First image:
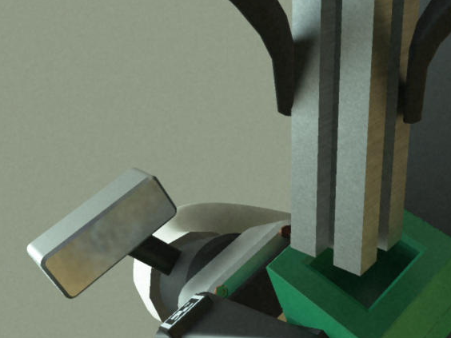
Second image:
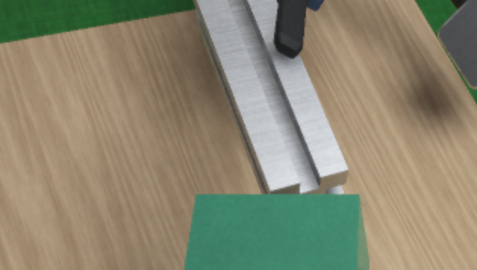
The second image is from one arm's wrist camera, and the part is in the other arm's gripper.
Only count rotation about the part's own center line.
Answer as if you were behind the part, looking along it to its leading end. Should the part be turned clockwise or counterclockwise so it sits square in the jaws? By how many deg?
28 degrees counterclockwise

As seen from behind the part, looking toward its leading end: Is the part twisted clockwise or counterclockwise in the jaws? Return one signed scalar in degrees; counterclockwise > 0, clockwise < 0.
-28
